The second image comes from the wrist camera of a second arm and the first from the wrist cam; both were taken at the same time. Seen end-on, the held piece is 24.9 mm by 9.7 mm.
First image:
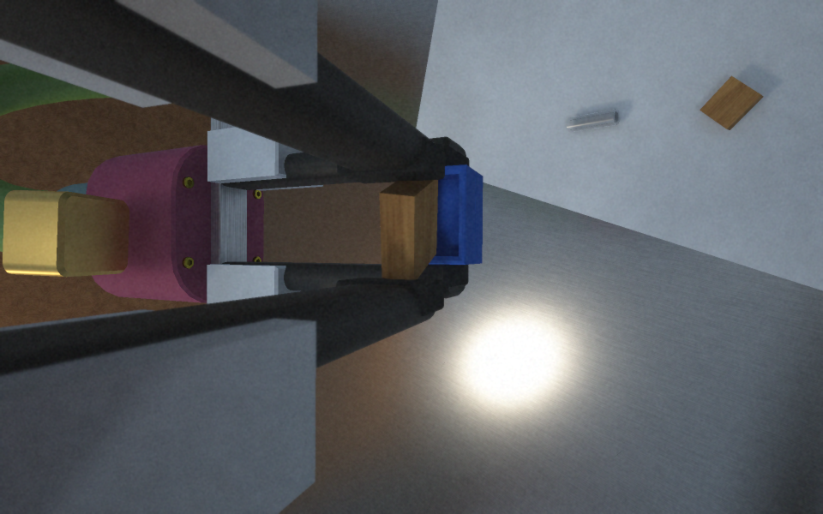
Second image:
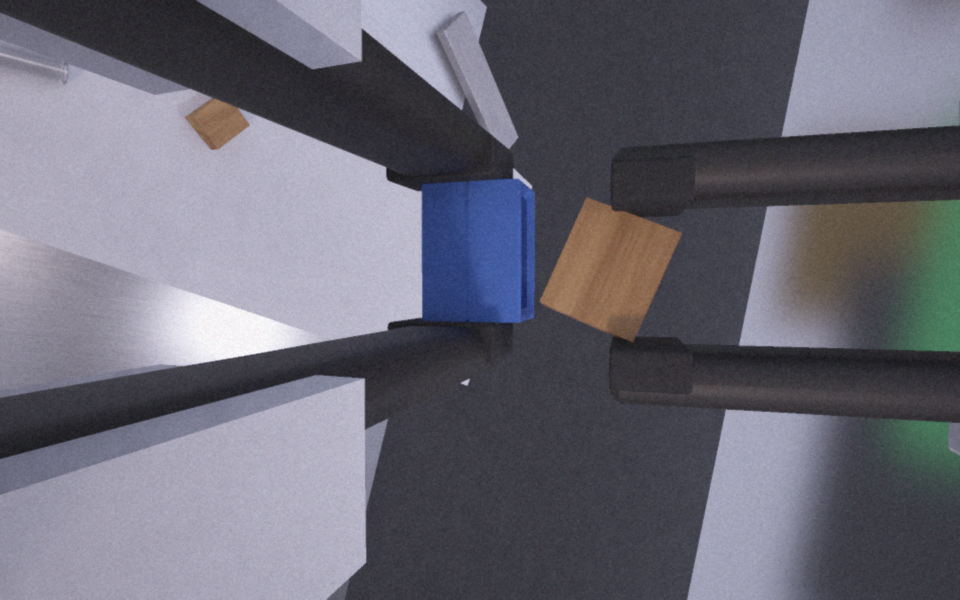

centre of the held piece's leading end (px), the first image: (422, 214)
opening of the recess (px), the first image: (440, 215)
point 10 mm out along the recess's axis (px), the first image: (430, 212)
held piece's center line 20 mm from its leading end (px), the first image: (399, 237)
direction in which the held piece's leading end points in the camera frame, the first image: [0.34, -0.39, 0.86]
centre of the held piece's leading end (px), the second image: (564, 253)
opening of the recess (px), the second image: (527, 252)
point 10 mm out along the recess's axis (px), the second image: (570, 252)
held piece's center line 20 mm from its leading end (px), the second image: (649, 288)
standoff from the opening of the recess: 9.1 mm
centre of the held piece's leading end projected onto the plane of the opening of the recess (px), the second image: (525, 254)
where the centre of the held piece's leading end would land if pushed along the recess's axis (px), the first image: (432, 216)
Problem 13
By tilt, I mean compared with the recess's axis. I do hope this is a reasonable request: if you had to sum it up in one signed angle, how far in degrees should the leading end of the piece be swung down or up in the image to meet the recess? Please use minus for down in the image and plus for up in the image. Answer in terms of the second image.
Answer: -23°
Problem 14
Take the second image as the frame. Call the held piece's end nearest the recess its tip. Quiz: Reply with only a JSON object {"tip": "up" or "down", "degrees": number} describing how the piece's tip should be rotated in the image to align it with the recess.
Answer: {"tip": "down", "degrees": 23}
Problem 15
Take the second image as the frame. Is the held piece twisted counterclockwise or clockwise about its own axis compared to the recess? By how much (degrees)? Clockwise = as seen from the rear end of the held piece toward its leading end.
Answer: clockwise, 8°
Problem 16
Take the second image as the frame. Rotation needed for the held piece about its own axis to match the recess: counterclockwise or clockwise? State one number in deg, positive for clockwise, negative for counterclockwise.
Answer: -8
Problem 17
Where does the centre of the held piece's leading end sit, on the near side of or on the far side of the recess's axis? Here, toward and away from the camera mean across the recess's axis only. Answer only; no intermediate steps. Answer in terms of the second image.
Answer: near side
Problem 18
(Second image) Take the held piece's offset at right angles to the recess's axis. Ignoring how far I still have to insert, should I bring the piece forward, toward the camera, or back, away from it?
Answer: I should bring it back.
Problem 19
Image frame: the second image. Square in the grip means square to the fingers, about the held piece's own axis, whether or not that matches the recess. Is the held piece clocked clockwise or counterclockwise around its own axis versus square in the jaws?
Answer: clockwise
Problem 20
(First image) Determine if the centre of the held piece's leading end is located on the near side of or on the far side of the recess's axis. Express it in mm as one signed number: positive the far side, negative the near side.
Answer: 2.8
